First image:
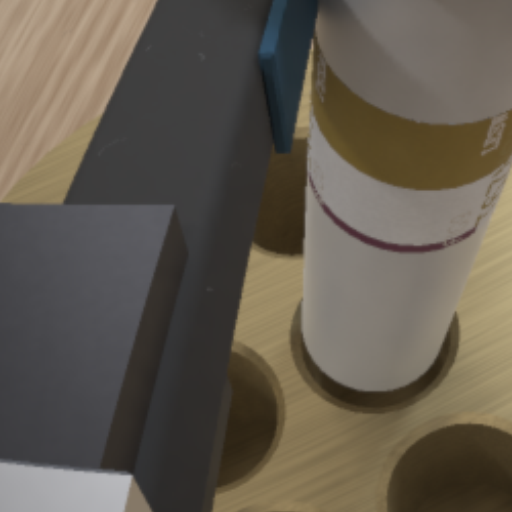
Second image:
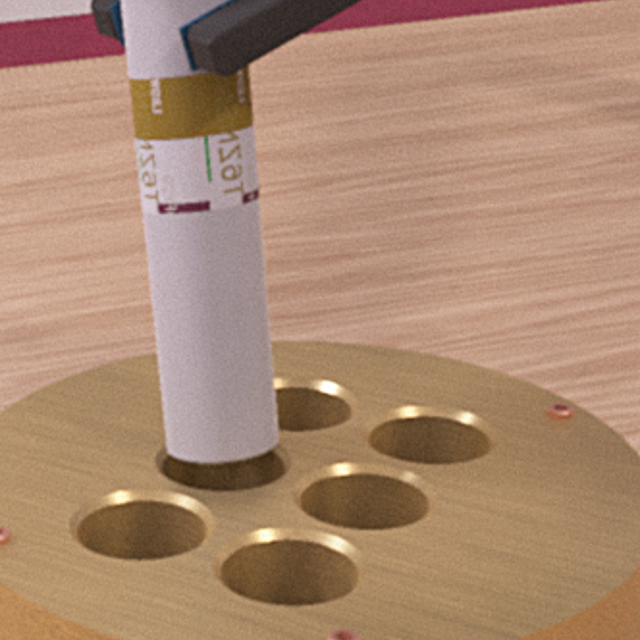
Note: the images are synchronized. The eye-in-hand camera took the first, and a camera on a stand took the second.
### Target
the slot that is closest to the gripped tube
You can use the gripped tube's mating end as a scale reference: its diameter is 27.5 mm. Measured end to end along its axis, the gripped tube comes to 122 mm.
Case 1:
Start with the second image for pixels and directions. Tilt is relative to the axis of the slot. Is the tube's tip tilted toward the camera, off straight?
Yes.

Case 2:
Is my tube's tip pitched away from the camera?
No.

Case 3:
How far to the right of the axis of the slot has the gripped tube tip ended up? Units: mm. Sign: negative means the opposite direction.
0.0
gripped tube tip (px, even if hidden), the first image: (372, 327)
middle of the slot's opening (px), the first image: (374, 333)
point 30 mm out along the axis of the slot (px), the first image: (356, 267)
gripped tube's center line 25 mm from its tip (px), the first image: (383, 273)
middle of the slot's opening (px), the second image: (223, 459)
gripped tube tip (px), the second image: (223, 447)
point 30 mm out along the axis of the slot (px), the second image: (223, 347)
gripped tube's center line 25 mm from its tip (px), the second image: (214, 349)
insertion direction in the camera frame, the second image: [0.04, 0.88, 0.47]
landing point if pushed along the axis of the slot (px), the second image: (223, 459)
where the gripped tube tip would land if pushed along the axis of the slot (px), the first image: (374, 333)

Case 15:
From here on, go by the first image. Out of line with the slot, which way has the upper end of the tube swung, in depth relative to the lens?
Toward the lens

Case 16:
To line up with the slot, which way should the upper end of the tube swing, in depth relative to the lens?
Away from the lens

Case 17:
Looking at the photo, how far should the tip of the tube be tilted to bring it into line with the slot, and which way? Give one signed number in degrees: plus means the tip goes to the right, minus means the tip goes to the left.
9.7°

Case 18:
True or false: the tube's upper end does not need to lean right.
true
